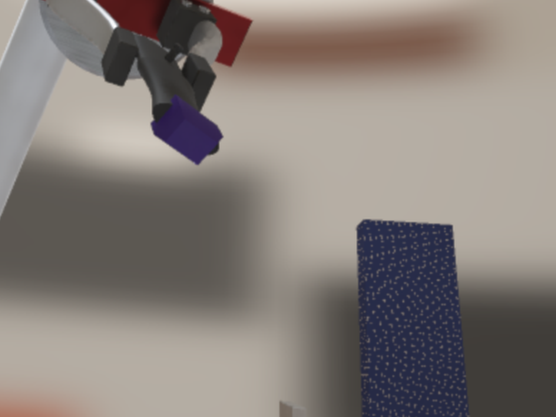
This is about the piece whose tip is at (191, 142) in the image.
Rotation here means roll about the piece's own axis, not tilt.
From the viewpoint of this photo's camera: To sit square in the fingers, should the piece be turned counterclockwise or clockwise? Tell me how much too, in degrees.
Counterclockwise, 17 degrees

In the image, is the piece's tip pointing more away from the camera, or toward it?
Toward

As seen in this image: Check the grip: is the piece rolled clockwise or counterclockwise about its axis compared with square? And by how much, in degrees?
Clockwise, 17 degrees

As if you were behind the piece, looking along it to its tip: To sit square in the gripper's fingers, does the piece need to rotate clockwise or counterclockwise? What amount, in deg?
Clockwise, 17 degrees

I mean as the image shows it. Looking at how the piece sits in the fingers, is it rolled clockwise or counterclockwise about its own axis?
Clockwise
